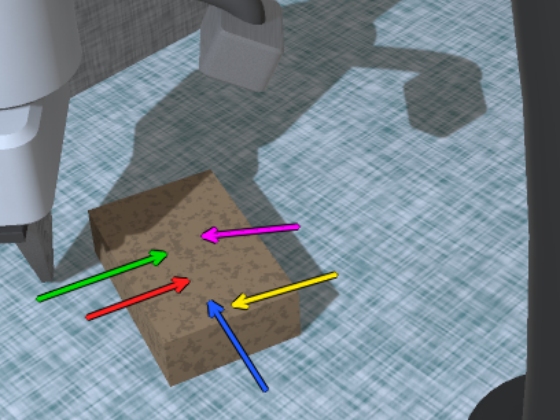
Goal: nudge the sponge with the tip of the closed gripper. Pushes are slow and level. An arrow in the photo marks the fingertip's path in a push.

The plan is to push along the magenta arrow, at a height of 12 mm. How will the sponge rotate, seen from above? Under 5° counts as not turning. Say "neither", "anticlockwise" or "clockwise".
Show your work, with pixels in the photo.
The push goes from (297, 226) to (204, 236).
In the photo, it goes mostly left.
The center of mass is at (191, 271).
The push's line passes above the center of mass.
Pushing left, above the center of mass, turns it counterclockwise.
Answer: anticlockwise
